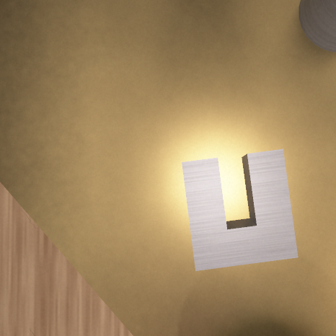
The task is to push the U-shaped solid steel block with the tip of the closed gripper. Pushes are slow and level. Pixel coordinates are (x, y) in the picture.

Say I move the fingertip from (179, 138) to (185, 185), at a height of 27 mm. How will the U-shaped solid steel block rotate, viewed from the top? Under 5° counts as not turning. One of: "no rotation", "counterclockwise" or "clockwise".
counterclockwise

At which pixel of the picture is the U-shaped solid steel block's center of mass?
(237, 210)

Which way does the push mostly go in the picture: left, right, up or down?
down
